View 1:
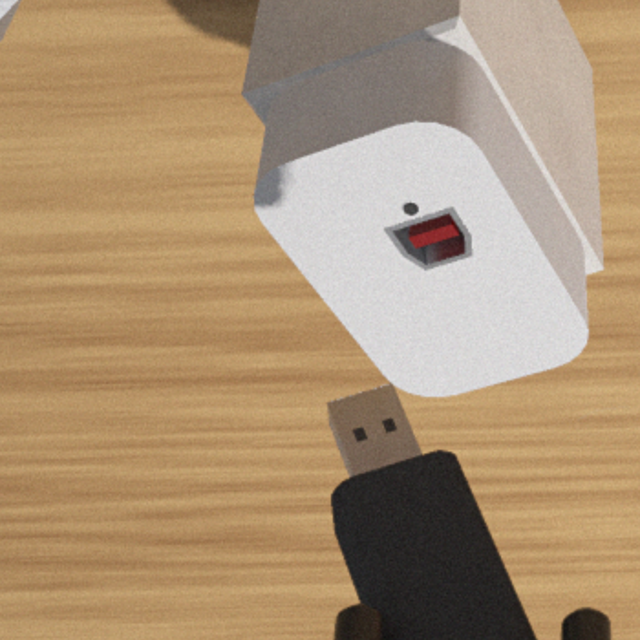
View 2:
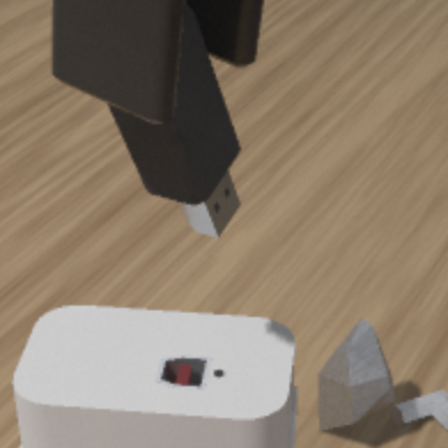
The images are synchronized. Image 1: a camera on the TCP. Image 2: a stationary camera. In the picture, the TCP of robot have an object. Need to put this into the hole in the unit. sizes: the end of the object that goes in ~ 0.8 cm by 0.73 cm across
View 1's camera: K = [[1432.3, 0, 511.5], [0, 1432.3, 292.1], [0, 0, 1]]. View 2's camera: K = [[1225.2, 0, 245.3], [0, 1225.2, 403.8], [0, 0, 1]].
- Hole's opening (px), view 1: [433, 240]
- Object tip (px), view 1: [360, 409]
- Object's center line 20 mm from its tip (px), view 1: [417, 550]
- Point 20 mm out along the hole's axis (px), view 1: [427, 356]
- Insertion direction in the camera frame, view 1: [0.00, -0.74, 0.67]
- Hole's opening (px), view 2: [183, 371]
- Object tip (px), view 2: [212, 217]
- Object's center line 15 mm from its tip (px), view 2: [188, 157]
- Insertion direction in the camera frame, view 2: [-0.01, 0.77, 0.63]
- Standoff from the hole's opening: 30.0 mm
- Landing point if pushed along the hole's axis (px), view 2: [214, 354]
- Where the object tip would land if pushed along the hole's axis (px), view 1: [376, 228]

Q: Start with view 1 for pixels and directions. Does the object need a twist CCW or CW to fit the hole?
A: It needs a 25° twist CCW.

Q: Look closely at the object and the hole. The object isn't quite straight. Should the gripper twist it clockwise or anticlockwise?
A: anticlockwise

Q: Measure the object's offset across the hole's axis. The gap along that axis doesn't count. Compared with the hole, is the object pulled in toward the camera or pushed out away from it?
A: Pulled in

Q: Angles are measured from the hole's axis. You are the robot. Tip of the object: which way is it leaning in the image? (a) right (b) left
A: b

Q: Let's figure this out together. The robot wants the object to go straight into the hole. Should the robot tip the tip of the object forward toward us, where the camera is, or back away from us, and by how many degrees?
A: Back away from us, 2 degrees.

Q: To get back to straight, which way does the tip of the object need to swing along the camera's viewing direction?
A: Away from the camera

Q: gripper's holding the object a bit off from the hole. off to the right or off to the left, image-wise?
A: to the left

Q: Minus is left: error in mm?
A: -7.6 mm
